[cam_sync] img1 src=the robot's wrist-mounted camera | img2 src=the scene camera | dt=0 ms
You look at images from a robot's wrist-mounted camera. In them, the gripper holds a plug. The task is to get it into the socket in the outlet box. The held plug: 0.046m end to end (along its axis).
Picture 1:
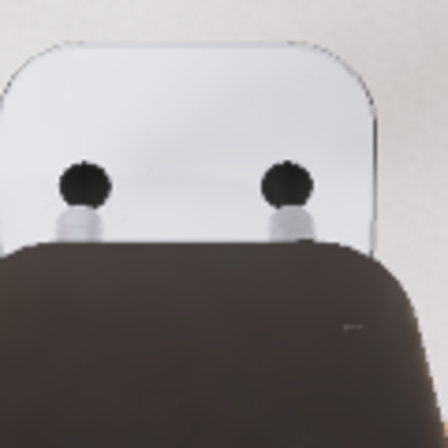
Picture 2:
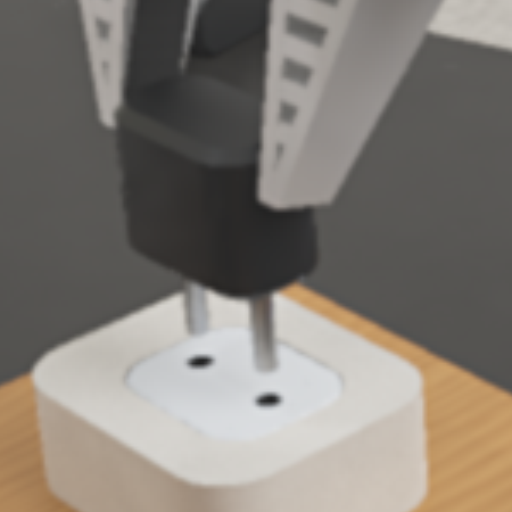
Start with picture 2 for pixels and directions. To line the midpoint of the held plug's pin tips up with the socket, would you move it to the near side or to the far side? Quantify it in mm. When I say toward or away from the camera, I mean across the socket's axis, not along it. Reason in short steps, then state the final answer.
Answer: Picture 2: tip at (232, 350), socket at (234, 380)
Picture 1: tip at (185, 224), socket at (186, 186)
Let g be the gap along the axis, d the offset away from picture 2's camera, and s the offset to the right in picture 2
s ≈ 0.2 mm
In picture 2 it looks 5.3 mm out along the axis: 0.86 g + 0.51 d = 5.3
In picture 1 it looks -0.1 mm across the axis (right is positive): 0.82 d - 0.58 s = -0.1
Solving: g = 6.2 mm, d = 0.0 mm
Final answer: 0.0 mm
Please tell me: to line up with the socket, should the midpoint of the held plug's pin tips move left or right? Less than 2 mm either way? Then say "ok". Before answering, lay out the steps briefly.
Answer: Tip at (232, 350), socket at (234, 380)
Gap along the axis ≈ 6.1 mm
Pushed straight in, it lands at (235, 380)
Its miss has a component of 1.1 px right
Scale that way ≈ 5.85 px/mm
Offset = 1.1 / 5.85 = 0.2 mm
Final answer: ok
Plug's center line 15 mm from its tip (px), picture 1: (185, 329)
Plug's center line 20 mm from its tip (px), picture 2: (222, 247)
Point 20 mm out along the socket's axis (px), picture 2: (224, 279)
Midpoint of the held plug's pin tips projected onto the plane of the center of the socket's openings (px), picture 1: (185, 188)
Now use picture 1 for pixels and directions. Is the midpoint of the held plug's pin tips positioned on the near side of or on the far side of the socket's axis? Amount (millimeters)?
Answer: Far side, 0.2 mm
